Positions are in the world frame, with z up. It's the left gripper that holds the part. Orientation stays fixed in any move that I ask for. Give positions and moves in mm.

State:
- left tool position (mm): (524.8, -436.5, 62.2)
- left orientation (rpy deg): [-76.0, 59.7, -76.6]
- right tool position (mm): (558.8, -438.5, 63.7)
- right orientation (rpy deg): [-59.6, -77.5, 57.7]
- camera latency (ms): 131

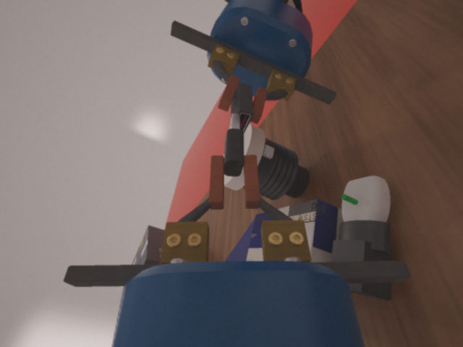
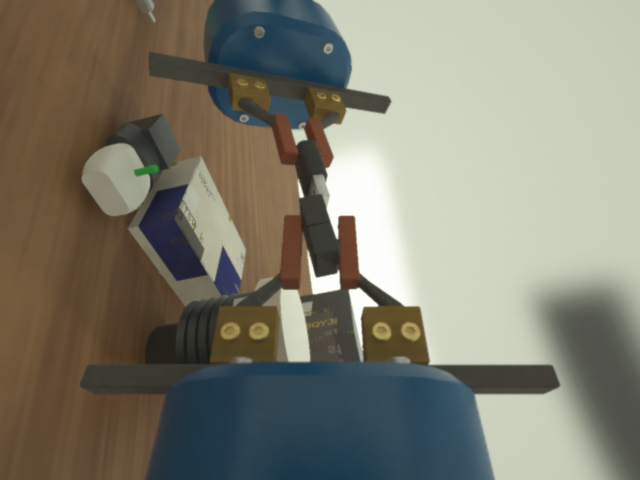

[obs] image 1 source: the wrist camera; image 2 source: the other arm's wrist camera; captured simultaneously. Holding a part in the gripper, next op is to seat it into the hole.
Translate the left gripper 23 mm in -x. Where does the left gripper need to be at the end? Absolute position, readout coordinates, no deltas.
(501.8, -436.5, 62.2)
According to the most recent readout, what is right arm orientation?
[-59.6, -77.5, 57.7]
